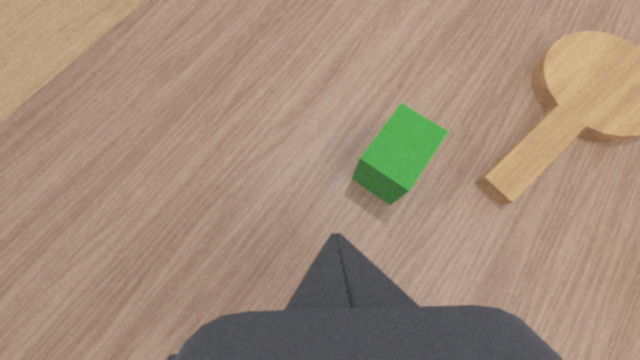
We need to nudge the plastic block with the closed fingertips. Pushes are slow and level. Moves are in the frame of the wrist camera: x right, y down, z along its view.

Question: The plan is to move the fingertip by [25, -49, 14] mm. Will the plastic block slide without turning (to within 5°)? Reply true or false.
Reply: false

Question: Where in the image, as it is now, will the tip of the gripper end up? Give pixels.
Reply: [371, 165]

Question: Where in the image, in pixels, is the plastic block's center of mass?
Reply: [394, 157]

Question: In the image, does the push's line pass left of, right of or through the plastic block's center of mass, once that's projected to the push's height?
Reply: Left of it
